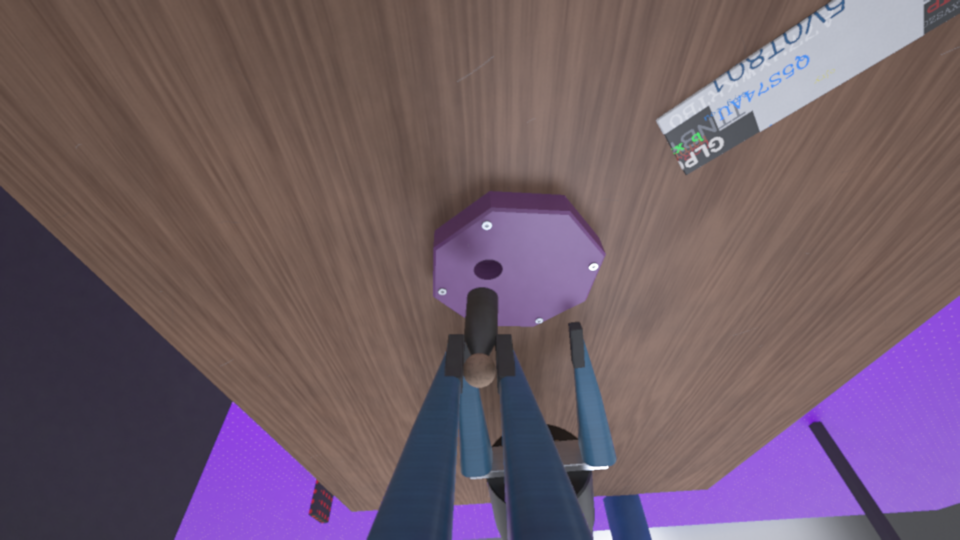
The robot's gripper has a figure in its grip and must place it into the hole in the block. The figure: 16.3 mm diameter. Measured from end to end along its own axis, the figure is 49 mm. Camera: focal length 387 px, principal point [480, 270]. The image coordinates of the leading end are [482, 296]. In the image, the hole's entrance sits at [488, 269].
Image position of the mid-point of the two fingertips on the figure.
[480, 341]
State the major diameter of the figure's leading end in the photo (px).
29 px
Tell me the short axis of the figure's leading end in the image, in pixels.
18 px
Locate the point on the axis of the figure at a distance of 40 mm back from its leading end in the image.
[479, 366]
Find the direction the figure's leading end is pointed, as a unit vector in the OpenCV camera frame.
[0.04, -0.73, 0.68]
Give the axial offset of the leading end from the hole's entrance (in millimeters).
22 mm
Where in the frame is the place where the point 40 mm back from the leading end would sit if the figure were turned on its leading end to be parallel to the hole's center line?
[487, 364]
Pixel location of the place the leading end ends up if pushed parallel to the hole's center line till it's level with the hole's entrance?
[480, 266]
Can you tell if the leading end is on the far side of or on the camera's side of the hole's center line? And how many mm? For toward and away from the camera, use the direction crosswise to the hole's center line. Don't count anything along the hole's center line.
Camera's side, 3 mm
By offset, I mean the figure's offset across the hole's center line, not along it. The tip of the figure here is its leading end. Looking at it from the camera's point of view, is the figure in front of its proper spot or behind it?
front
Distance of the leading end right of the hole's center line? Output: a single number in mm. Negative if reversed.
-4
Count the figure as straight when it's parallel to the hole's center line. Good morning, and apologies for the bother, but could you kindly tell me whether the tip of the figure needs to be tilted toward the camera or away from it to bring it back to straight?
Away
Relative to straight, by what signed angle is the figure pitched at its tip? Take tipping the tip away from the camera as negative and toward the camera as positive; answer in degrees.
+2°
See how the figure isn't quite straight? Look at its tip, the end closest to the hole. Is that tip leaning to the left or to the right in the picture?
Right
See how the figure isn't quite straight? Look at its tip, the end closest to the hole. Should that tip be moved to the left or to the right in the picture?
Left
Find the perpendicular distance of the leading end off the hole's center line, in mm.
5 mm
